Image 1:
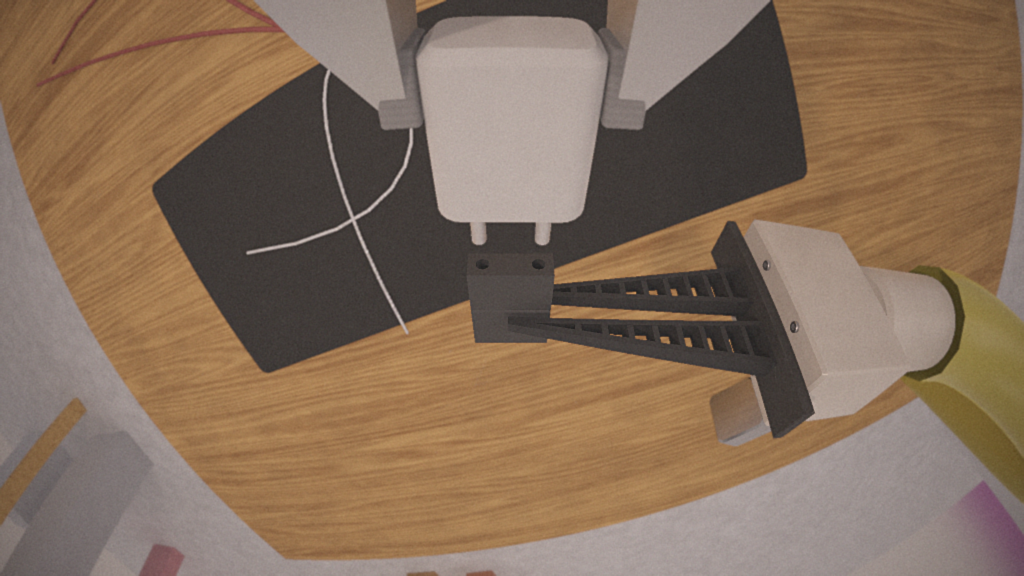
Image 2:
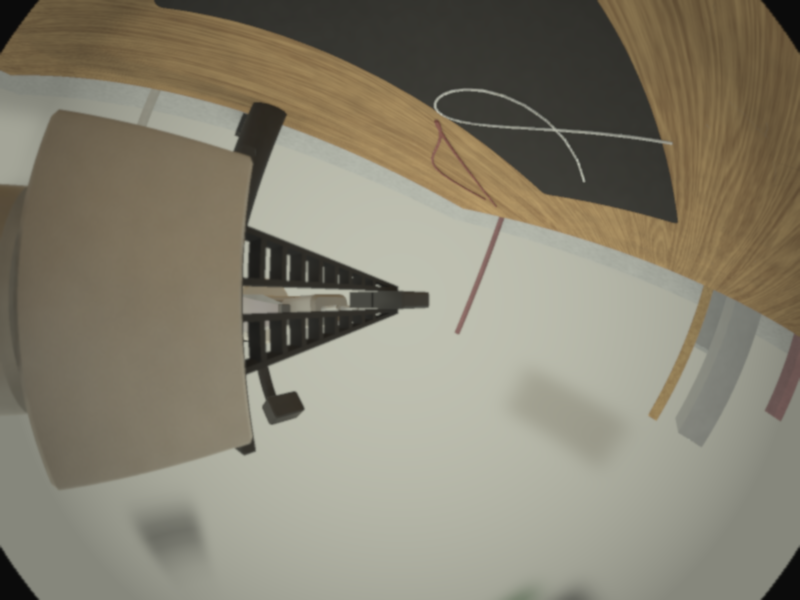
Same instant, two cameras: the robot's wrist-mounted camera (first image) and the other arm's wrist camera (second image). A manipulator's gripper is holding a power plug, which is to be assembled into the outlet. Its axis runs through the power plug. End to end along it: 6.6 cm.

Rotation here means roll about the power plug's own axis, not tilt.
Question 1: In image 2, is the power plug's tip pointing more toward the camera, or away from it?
Toward
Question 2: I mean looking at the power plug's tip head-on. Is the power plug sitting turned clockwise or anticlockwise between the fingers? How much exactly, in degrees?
0°
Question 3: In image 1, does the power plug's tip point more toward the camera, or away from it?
Away
